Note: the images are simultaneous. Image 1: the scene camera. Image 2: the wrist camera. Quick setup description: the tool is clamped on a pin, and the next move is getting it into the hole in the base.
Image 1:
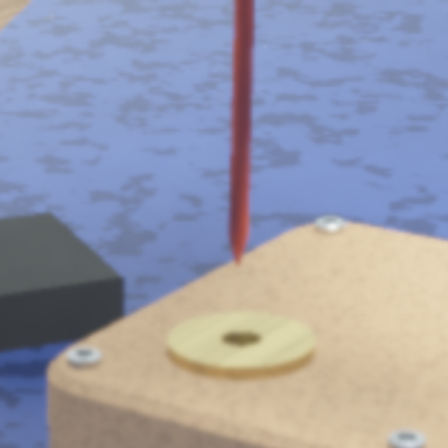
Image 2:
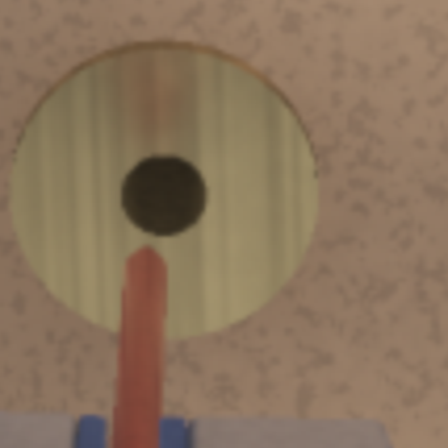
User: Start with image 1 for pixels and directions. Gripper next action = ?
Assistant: It's lined up and straight, so slide it straight in.
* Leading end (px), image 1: (237, 265)
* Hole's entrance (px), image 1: (241, 338)
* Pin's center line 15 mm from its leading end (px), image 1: (241, 135)
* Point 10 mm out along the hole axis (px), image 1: (243, 255)
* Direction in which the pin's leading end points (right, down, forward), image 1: [0.04, 0.86, 0.50]
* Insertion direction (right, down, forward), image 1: [0.04, 0.86, 0.51]
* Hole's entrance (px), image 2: (164, 195)
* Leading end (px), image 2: (146, 247)
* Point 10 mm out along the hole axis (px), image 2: (161, 257)
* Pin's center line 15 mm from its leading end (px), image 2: (141, 352)
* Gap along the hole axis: 8.6 mm
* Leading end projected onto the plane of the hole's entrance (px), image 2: (149, 194)
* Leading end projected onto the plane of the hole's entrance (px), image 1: (235, 337)
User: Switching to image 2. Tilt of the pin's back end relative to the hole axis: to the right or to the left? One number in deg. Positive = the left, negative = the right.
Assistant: 0.0
